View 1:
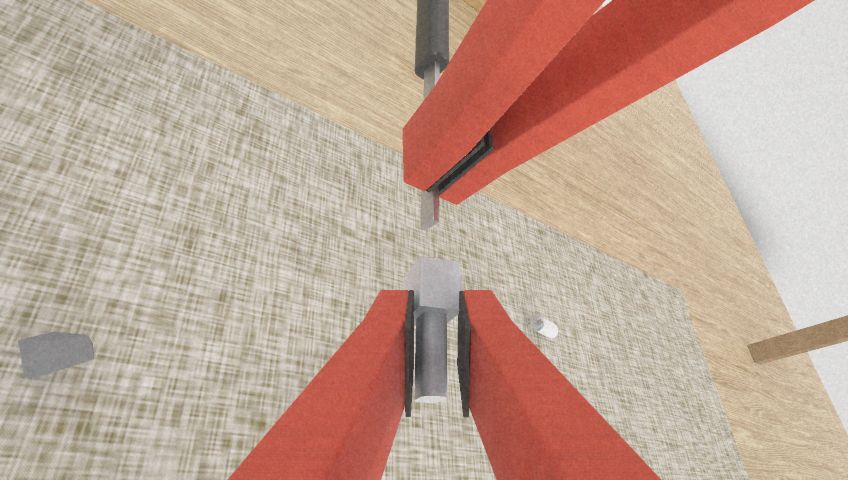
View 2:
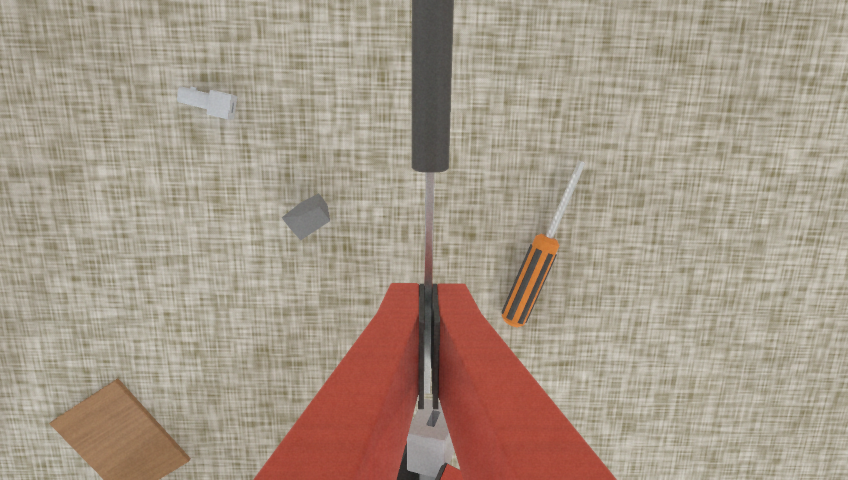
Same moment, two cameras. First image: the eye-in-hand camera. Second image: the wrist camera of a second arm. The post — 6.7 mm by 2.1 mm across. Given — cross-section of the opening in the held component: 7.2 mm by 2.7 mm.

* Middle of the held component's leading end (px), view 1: [431, 269]
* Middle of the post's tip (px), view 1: [429, 225]
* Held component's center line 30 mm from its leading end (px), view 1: [430, 374]
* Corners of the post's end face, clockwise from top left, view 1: [419, 228], [433, 219], [439, 222], [425, 230]
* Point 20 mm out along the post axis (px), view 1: [428, 287]
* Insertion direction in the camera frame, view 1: [0.02, -0.89, 0.46]
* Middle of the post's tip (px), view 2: [426, 386]
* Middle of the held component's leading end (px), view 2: [433, 418]
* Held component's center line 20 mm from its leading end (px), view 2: [432, 468]
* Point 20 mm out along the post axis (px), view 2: [425, 439]
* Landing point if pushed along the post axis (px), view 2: [434, 382]
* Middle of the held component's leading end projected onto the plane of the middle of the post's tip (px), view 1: [431, 229]

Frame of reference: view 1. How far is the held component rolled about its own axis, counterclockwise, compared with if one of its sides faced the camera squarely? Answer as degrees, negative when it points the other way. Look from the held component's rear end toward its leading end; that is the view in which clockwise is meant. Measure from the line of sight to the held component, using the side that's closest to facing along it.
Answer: -19

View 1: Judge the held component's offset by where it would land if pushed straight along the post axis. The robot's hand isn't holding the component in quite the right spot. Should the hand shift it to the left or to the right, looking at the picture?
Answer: It should shift it to the left.

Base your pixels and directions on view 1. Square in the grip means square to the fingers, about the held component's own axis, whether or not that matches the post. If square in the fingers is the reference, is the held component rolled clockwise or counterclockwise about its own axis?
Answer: Clockwise

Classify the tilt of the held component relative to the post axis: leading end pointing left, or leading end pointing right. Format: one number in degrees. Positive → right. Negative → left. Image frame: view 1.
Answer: 0

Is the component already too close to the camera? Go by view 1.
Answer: No

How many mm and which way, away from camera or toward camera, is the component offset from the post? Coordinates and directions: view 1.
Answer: 3 mm away from the camera.

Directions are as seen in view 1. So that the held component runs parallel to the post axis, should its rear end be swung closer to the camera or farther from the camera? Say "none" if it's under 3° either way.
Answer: none

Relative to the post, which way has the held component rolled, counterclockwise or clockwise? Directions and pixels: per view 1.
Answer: Counterclockwise

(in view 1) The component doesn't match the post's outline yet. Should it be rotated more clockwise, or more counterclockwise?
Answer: It should be rotated more clockwise.

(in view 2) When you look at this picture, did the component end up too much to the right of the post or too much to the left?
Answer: right

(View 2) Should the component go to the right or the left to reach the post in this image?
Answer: The left
